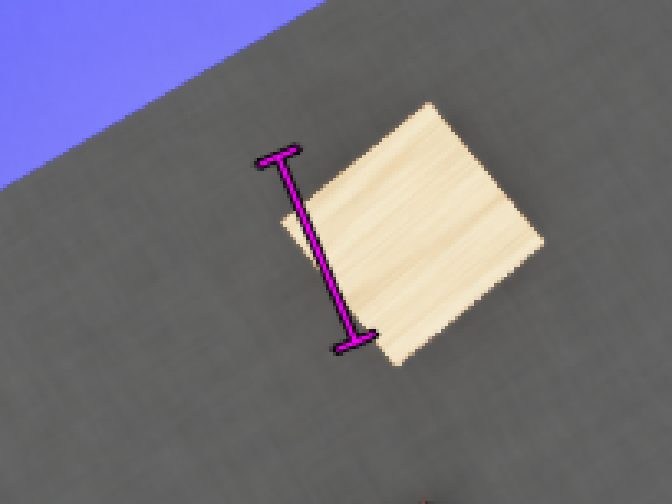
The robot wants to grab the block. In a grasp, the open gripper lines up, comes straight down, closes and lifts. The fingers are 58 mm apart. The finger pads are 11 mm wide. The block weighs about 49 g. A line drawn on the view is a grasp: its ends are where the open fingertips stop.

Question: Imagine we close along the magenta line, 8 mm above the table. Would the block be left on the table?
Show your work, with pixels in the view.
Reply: Open fingertips: (278, 156) and (355, 341)
Way in: a finger hits the block at (370, 333).
Answer: Yes.
